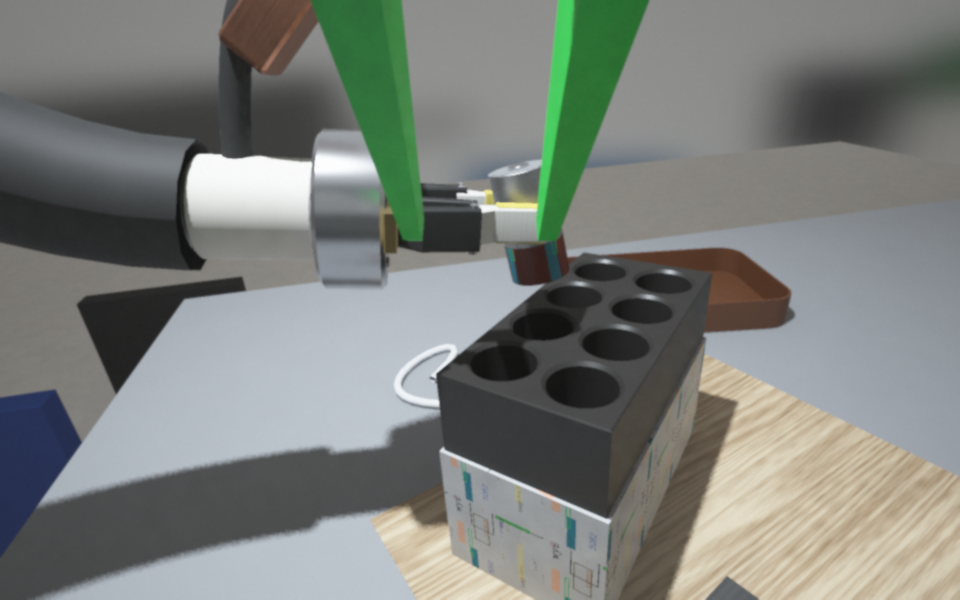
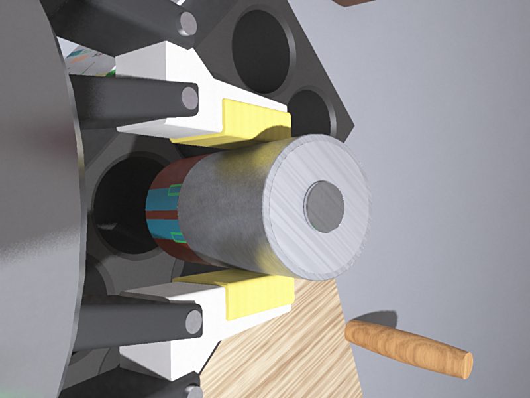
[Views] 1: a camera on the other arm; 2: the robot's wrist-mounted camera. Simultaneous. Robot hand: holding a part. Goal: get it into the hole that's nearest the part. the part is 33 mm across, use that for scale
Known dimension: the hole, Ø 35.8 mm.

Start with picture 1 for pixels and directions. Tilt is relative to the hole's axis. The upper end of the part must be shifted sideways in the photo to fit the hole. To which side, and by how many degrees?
Right, 10°
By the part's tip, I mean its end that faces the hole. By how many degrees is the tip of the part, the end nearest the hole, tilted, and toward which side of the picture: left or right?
10° to the right
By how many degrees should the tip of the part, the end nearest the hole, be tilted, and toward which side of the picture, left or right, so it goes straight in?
10° to the left
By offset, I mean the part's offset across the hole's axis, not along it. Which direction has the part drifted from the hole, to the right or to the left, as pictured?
It has drifted to the left.
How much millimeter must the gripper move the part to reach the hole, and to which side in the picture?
0.8 mm to the right
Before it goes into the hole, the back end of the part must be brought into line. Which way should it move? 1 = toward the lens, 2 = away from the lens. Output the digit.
1
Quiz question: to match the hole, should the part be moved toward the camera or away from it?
Toward it
